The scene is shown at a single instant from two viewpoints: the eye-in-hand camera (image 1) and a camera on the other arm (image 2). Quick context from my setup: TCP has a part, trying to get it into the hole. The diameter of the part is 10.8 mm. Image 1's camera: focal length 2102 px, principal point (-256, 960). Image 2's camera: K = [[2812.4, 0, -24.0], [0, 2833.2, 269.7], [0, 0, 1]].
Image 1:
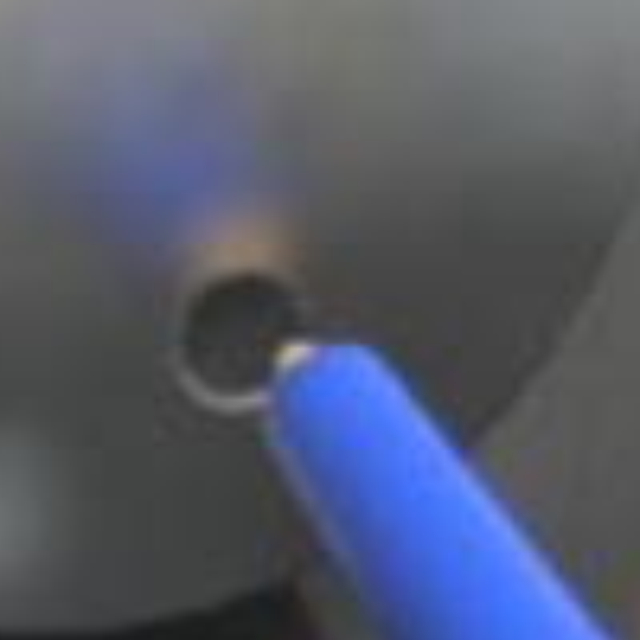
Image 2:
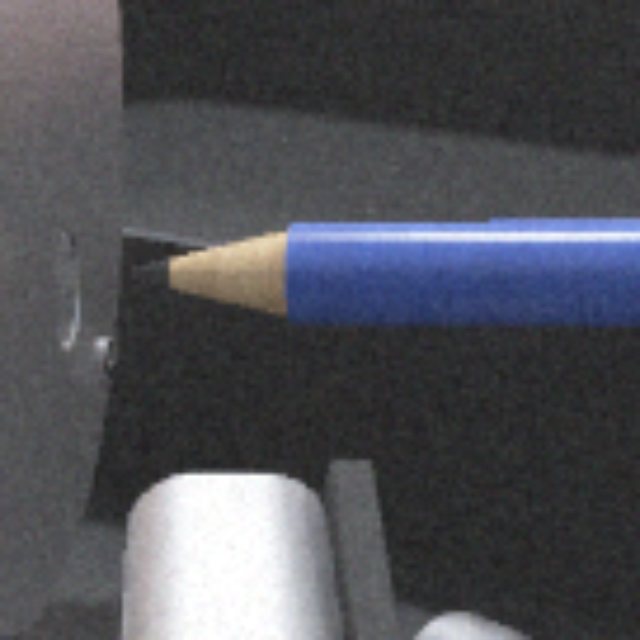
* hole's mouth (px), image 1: (242, 338)
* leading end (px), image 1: (286, 348)
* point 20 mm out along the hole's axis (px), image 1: (285, 404)
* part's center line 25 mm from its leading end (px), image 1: (348, 438)
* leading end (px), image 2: (133, 273)
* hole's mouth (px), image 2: (67, 288)
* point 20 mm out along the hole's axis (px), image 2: (250, 288)
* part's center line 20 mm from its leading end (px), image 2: (317, 273)
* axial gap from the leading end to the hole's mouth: 6.8 mm
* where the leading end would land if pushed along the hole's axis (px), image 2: (72, 273)
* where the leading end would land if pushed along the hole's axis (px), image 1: (271, 327)

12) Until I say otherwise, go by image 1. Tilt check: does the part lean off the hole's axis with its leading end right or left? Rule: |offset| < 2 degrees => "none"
none

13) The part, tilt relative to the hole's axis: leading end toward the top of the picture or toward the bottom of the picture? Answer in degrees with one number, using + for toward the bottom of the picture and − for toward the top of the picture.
0

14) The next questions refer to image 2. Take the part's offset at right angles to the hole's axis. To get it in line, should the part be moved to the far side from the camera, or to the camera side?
To the camera side, 2.3 mm.

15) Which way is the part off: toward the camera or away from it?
Away from the camera, 2.3 mm.
